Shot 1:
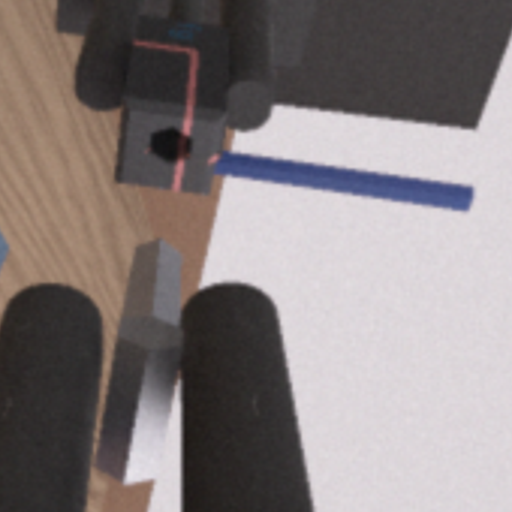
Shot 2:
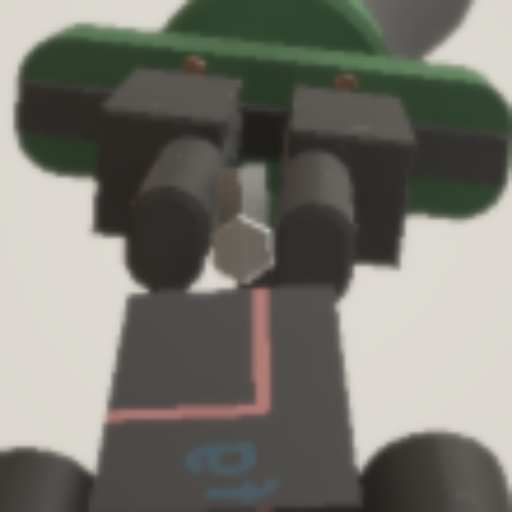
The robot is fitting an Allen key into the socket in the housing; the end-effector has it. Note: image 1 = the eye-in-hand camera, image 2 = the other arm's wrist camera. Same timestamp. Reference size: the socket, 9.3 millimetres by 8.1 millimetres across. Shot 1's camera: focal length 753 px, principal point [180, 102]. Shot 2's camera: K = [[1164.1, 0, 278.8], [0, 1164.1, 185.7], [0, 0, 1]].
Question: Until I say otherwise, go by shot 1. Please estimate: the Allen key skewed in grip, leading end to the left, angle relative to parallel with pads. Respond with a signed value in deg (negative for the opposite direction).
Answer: -1
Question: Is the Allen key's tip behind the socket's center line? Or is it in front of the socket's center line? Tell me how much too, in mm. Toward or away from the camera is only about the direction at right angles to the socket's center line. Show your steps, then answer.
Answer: Leading end at [156, 262], socket at [170, 145]
Gap along the axis ≈ 29.9 mm
Pushed straight in, it lands at [169, 146]
Its miss has a component of 0.4 px away from the viewer
Scale that way ≈ 3.86 px/mm
Offset = 0.4 / 3.86 = 0.1 mm
Answer: Behind, 0.1 mm
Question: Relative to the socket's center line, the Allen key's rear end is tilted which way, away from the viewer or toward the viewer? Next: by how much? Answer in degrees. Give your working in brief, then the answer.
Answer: If it were straight, the Allen key would be seen about 49° from end-on
It's seen about 20° from end-on
Its rear end leans 49 - 20 = 29° toward the viewer, so its leading end points away from the viewer
Answer: Toward, 29 degrees
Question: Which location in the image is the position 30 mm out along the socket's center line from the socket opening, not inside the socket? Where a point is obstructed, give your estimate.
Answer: [156, 262]
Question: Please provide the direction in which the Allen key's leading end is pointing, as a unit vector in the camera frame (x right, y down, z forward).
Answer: [0.01, -0.14, 0.99]
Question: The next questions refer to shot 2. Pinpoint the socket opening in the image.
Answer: [240, 391]
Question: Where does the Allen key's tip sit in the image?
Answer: [242, 249]
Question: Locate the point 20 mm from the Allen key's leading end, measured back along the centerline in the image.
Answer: [244, 247]
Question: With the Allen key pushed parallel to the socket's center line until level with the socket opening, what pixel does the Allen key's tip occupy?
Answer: [240, 390]
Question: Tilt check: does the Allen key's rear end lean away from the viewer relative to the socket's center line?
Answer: Yes
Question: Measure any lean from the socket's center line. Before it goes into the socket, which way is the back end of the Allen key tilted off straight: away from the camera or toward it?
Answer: The back end is tilted 29° away from the camera.
